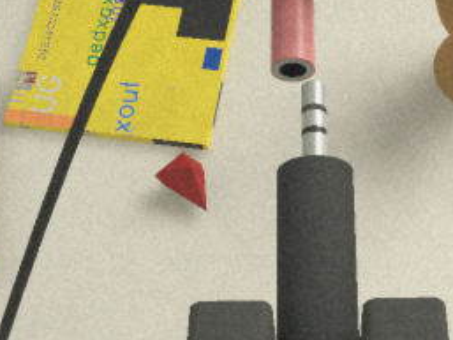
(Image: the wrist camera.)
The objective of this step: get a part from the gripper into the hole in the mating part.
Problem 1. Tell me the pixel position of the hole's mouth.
(292, 70)
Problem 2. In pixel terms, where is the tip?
(313, 83)
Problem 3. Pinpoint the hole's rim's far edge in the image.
(293, 77)
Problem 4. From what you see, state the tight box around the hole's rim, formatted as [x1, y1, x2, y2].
[278, 62, 306, 77]
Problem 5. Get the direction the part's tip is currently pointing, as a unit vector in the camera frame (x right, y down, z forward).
[-0.02, -0.92, 0.39]
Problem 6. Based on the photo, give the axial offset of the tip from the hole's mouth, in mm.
2.4 mm
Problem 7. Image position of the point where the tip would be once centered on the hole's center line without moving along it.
(292, 84)
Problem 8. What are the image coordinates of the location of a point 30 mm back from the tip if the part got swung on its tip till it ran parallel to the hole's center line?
(317, 283)
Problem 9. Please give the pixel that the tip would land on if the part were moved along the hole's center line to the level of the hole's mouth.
(313, 69)
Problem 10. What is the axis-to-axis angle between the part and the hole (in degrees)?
0°
